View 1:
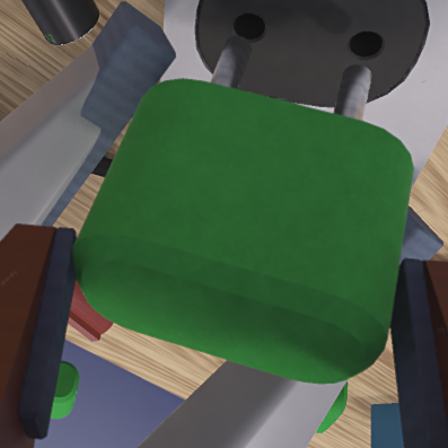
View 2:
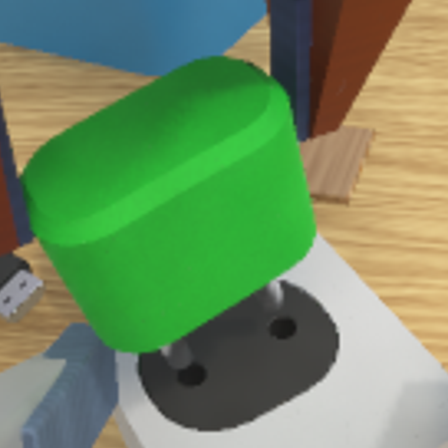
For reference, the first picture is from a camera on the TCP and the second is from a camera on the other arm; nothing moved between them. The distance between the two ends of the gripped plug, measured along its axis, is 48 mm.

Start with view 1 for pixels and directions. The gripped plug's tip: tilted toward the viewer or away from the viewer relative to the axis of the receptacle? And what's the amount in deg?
0°
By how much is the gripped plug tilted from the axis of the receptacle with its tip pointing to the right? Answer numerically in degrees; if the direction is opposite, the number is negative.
8
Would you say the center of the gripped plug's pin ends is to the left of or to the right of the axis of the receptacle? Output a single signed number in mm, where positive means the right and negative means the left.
-1.1
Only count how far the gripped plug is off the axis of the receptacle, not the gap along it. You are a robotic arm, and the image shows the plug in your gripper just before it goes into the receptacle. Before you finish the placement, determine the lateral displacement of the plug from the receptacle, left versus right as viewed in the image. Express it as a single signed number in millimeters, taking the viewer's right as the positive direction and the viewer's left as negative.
-1.1 mm
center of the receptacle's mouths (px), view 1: (307, 37)
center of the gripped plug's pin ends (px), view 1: (297, 58)
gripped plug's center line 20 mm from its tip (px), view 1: (269, 152)
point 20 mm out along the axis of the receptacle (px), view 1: (299, 126)
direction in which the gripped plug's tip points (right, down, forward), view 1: [0.30, -0.80, 0.52]
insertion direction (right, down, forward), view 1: [0.17, -0.82, 0.55]
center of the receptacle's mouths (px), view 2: (237, 350)
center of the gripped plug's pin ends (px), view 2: (227, 331)
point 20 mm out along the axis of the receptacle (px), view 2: (223, 275)
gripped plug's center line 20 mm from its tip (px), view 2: (197, 262)
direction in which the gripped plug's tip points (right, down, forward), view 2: [0.12, 0.58, 0.80]
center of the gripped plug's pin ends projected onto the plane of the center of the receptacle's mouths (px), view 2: (231, 351)
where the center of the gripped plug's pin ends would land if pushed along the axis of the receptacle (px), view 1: (300, 34)
